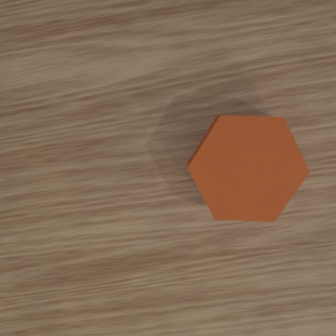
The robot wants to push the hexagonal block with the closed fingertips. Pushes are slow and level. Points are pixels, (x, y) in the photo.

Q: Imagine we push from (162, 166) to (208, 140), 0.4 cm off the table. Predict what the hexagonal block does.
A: It slides, and turns clockwise by about 25° (seen from above).
